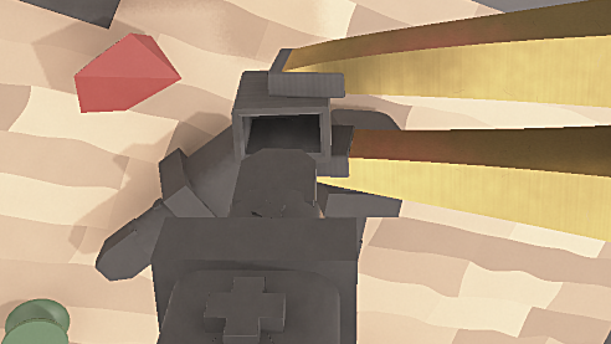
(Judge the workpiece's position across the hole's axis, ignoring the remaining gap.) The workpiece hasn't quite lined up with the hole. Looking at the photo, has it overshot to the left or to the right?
It has overshot to the right.
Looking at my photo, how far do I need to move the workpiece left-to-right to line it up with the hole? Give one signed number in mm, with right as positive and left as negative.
-1 mm
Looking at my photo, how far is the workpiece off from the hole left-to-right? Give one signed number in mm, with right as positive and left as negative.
+1 mm
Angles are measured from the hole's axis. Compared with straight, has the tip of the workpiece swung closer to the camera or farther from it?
closer
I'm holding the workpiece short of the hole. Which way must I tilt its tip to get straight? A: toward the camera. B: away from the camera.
B
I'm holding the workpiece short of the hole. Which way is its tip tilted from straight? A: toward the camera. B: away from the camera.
A
